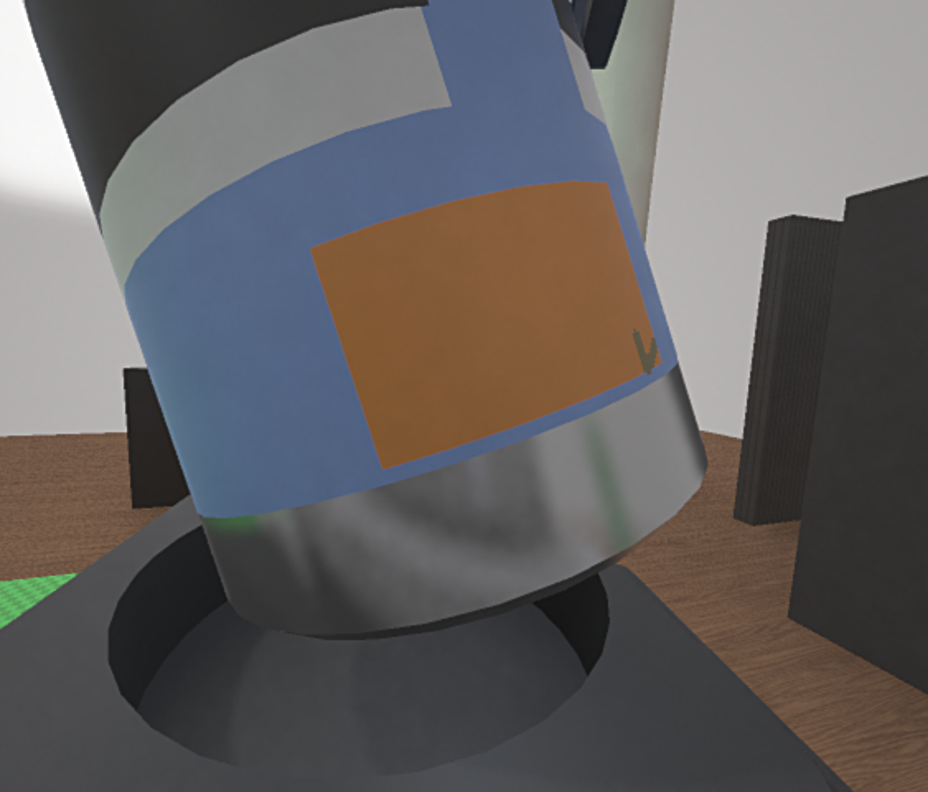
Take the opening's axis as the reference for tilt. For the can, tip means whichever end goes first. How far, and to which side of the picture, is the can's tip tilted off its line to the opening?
18° to the right
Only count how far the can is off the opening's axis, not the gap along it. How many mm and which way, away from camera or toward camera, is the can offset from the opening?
2 mm toward the camera.
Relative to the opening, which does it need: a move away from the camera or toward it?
away
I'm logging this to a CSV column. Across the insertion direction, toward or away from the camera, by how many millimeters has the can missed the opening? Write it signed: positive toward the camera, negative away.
2
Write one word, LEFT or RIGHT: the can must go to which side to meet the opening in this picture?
LEFT
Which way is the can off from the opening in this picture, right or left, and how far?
Right, 13 mm
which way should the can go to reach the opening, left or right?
left
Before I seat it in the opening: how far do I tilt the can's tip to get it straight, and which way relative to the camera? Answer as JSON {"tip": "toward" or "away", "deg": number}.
{"tip": "away", "deg": 5}
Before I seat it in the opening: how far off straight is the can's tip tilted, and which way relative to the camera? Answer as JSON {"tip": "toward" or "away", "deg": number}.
{"tip": "toward", "deg": 5}
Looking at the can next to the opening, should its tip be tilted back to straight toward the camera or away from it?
Its tip should be tilted back away from the camera.
